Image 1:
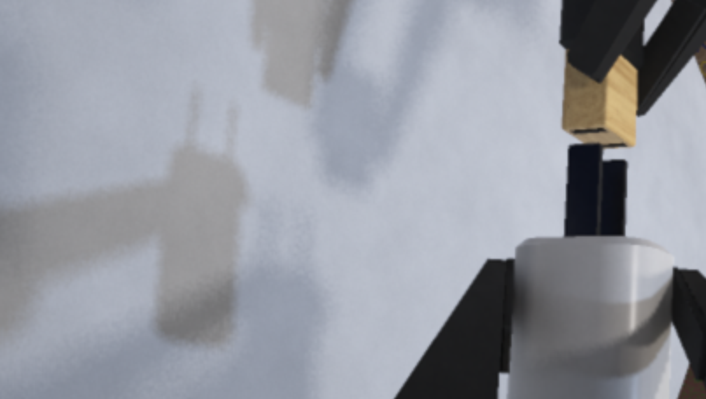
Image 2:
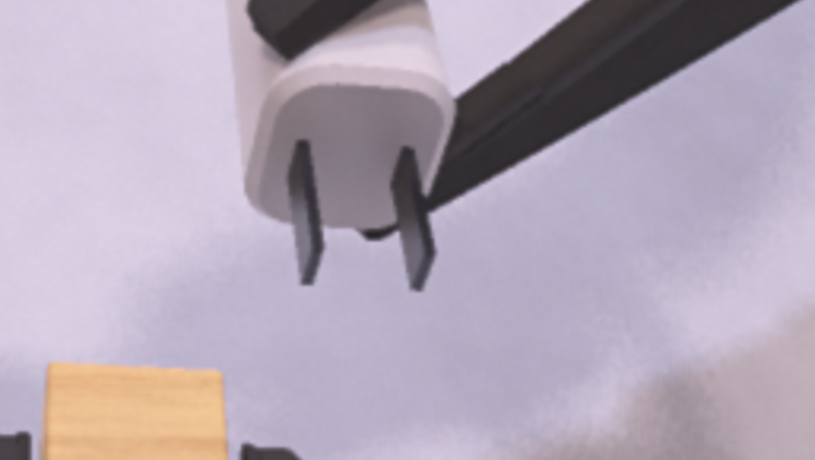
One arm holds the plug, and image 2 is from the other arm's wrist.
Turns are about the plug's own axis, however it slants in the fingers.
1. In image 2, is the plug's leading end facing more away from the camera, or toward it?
Toward
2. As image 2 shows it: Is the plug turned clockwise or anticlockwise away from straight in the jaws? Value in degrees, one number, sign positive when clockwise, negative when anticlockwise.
29
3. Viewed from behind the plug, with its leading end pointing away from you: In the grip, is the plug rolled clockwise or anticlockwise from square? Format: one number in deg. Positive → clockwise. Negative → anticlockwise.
-29
